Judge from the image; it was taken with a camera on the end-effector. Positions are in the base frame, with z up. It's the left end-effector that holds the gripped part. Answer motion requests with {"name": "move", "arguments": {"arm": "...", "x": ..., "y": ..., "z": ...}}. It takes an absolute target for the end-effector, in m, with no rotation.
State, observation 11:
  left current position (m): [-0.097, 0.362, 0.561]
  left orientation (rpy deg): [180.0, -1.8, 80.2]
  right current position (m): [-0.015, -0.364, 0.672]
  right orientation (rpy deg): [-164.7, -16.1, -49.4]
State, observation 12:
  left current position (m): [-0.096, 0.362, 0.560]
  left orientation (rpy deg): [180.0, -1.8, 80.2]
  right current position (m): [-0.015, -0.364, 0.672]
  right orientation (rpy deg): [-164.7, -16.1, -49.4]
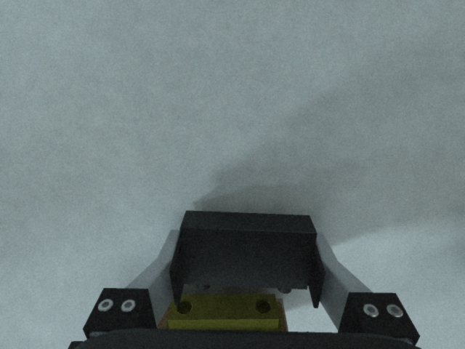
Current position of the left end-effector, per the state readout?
[-0.096, 0.362, 0.560]

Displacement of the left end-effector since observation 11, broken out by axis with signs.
[0.001, 0.000, -0.001]

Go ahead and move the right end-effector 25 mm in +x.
{"name": "move", "arguments": {"arm": "right", "x": 0.010, "y": -0.364, "z": 0.672}}
